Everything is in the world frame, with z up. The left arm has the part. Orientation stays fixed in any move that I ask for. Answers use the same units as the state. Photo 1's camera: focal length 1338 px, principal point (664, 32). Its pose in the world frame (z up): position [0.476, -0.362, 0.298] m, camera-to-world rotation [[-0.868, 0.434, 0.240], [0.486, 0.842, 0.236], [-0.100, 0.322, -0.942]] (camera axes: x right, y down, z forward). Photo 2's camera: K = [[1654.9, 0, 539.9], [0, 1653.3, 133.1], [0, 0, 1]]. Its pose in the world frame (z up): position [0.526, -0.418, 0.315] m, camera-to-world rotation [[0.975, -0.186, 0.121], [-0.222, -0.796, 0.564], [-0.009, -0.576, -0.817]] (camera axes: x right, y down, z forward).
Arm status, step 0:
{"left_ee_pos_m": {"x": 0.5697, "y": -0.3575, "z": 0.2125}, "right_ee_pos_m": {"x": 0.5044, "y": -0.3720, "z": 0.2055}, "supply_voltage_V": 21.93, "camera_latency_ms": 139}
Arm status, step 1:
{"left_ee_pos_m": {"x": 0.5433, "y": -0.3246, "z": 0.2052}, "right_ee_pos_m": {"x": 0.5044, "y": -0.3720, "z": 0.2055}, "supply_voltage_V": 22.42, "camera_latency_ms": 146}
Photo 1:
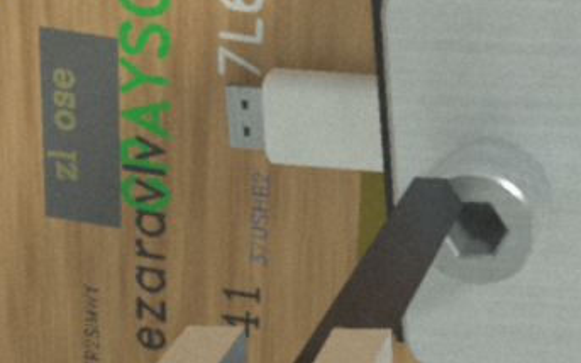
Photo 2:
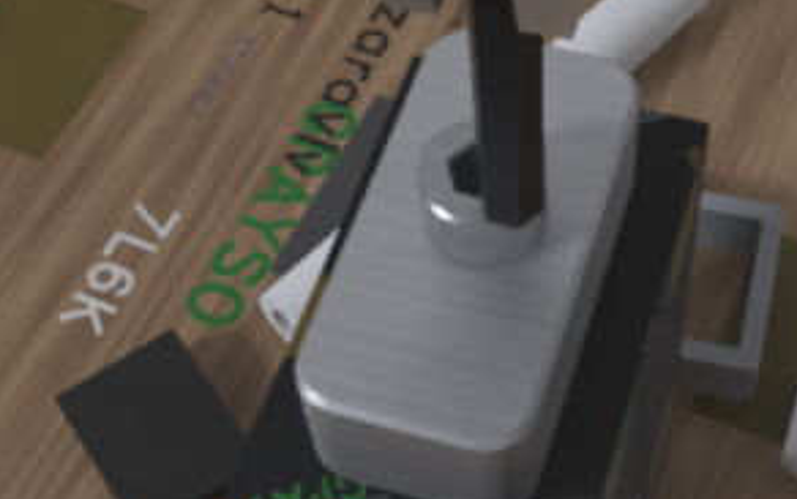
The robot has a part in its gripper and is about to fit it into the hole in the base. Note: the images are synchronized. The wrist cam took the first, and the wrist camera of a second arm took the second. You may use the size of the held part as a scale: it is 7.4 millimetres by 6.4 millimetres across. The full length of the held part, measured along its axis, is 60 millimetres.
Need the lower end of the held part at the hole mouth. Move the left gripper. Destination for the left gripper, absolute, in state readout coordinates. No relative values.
{"x": 0.5410, "y": -0.3194, "z": 0.2050}

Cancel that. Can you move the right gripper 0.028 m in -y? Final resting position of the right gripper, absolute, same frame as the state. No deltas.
{"x": 0.5044, "y": -0.4000, "z": 0.2055}
